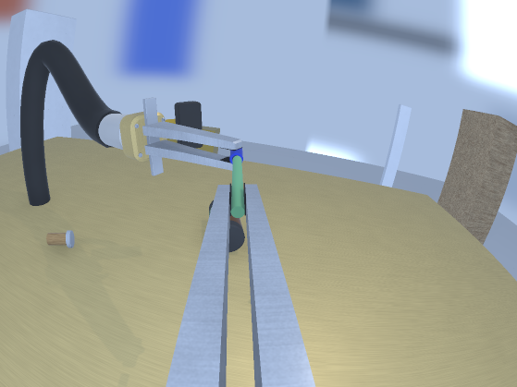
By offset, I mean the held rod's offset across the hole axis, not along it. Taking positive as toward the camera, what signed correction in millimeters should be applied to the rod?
-2.6 mm
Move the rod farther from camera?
Yes
